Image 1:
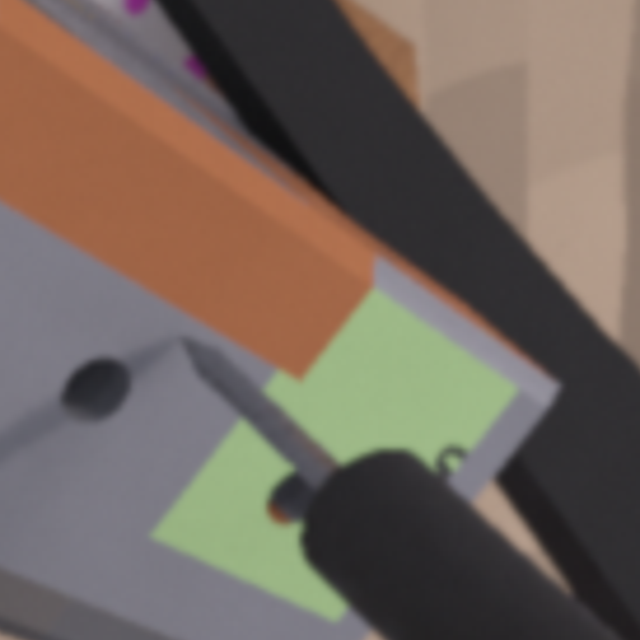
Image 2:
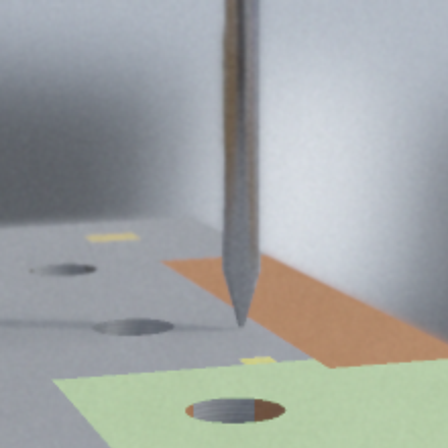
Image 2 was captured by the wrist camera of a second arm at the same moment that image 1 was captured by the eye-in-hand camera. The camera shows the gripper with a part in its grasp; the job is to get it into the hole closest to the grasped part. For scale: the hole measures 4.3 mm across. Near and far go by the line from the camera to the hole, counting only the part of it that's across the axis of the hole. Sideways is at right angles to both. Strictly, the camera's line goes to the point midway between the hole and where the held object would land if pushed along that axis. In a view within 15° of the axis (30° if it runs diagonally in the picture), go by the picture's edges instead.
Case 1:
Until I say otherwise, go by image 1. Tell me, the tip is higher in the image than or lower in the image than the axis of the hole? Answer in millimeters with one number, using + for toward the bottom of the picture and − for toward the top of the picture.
-5.5
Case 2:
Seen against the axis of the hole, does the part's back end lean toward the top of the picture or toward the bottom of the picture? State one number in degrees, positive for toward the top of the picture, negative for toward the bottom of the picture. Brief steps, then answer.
Tip at (183, 337)
20 mm back along its center line: (384, 530)
If it were straight, that would be at (384, 530)
The difference has a component of 0.0 px toward the bottom of the picture
At about 19.24 px/mm, that's 0.0 / 19.24 = 0.0 mm
Its back end leans asin(0.0 / 20) = 0° that way
Answer: 0
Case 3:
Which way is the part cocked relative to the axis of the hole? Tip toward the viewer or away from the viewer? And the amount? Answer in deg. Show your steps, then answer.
If it were straight, the part would be seen about 44° from end-on
It's seen about 44° from end-on
Its back end leans 44 - 44 = 0°
Answer: 0°
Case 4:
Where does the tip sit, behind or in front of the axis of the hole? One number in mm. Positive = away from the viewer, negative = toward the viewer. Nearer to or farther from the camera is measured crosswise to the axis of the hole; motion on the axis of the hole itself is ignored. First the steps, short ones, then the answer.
Image 1: tip at (183, 337), hole at (96, 390)
Image 2: tip at (241, 326), hole at (133, 327)
Let g be the gap along the axis, d the offset away from image 1's camera, and s the offset downward in image 1
s ≈ -5.5 mm
In image 1 it looks 1.0 mm out along the axis: 0.69 g + 0.73 d + 0.02 s = 1.0
In image 2 it looks -0.1 mm out along the axis: 0.98 g - 0.21 d - 0.01 s = -0.1
Solving: g = 0.1 mm, d = 1.4 mm
Answer: +1.4
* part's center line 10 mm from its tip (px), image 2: (240, 127)
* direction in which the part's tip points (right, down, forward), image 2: [0.02, 0.95, 0.31]
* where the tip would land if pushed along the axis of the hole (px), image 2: (241, 329)
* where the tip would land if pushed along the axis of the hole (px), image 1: (181, 336)
